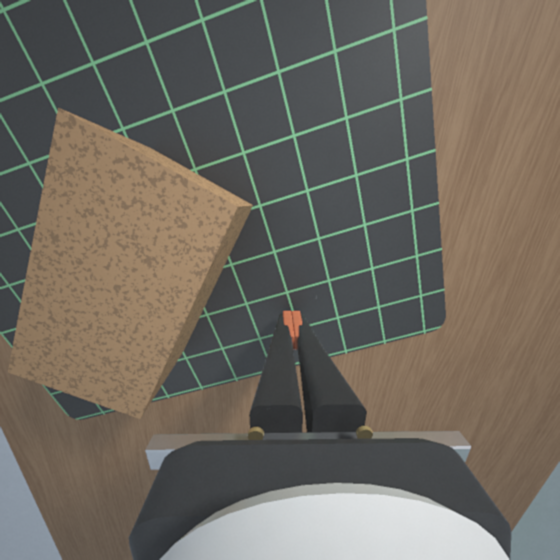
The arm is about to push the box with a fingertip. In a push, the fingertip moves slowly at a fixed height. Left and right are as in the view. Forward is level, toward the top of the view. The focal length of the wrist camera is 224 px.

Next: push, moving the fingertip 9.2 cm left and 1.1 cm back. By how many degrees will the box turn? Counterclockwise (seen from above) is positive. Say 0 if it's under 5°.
-25
